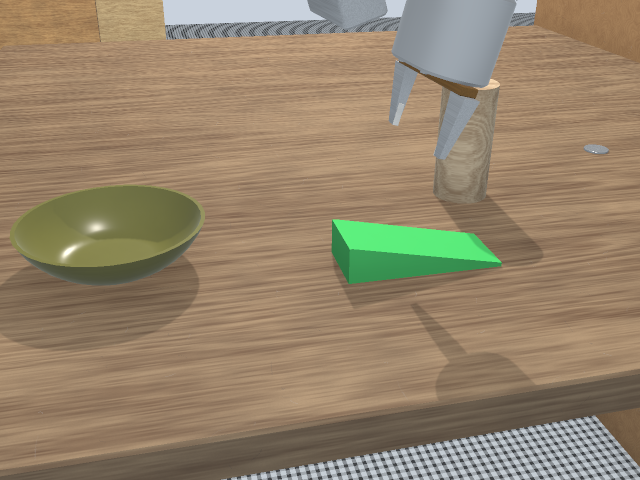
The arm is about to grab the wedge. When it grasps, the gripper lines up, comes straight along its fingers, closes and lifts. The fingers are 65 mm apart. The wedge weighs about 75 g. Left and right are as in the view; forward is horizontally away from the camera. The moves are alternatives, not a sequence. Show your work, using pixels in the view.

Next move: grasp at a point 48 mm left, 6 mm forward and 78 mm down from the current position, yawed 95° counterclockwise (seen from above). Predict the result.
Open fingertips: [300, 243] and [380, 229]
Their height above the table: 12 mm
Way in: clear.
The fingers overlap it by 11 mm from their tips.
They meet a corner or a slope.
That's too steep for friction to hold.
Answer: It slips out as the fingers close.

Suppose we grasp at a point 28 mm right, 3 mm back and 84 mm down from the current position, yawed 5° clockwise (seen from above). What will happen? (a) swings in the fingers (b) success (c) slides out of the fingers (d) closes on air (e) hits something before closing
Open fingertips: [428, 231] and [462, 272]
Their height above the table: 6 mm
Way in: clear.
The fingers overlap it by 5 mm from their tips.
Width at the pads: 47 mm
Once gripped, the pads press on it head-on.
Weight: about 75 g
Center of mass: [396, 250]
The pads can hold that.
Answer: b

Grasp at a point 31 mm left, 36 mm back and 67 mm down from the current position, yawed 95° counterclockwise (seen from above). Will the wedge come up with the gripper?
Open fingertips: [325, 258] and [410, 241]
Their height above the table: 24 mm
Way in: clear.
The fingers overlap it by 4 mm from their tips.
They meet a corner or a slope.
That's too steep for friction to hold.
Answer: No

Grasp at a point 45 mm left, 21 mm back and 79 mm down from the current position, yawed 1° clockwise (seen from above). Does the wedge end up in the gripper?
Open fingertips: [332, 235] and [362, 277]
Their height above the table: 11 mm
Way in: clear.
The fingers overlap it by 15 mm from their tips.
Width at the pads: 47 mm
Once gripped, the pads press on it head-on.
Weight: about 75 g
Center of mass: [396, 250]
The pads can hold that.
Answer: Yes.
